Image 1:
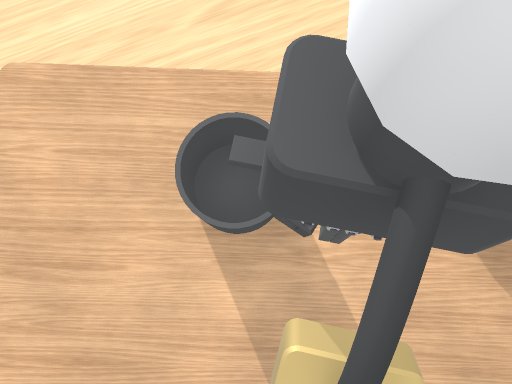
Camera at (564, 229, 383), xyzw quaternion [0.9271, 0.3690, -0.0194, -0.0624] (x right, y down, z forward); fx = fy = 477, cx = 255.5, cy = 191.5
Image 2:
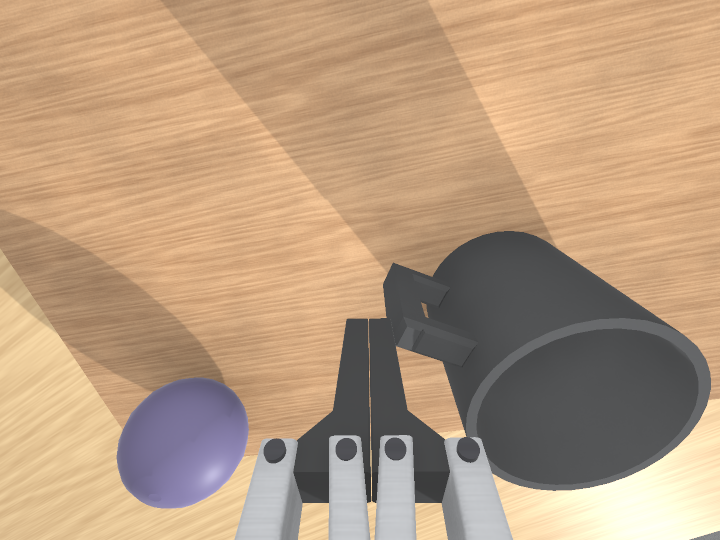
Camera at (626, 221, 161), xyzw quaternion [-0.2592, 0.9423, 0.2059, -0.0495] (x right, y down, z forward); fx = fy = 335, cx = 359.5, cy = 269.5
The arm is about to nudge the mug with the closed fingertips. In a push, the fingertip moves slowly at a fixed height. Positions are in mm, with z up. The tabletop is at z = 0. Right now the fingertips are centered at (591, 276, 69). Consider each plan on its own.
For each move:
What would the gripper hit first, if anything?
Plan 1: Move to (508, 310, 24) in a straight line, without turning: The mug
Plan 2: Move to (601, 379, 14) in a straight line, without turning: The ball
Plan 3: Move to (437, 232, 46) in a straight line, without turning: The mug
